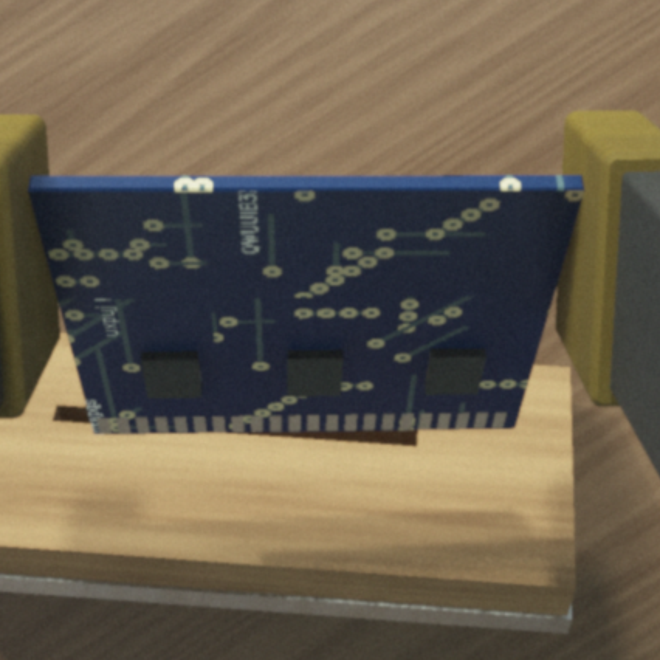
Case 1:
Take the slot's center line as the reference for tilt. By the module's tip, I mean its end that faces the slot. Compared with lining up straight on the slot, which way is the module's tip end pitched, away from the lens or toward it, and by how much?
Away from the lens, 5°
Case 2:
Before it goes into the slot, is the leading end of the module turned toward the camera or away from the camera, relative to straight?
away
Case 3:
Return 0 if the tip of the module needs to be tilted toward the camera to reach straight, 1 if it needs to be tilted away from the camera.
0
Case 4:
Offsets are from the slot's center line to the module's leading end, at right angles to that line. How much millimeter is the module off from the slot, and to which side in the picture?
8 mm to the right
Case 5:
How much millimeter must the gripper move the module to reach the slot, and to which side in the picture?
8 mm to the left
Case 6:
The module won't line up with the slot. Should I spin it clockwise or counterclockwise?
Spin it 7° clockwise.
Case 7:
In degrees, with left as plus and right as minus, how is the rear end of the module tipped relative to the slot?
-2°
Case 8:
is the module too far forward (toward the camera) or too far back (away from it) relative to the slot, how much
too far forward, 14 mm
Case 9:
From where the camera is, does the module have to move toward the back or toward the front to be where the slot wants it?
back
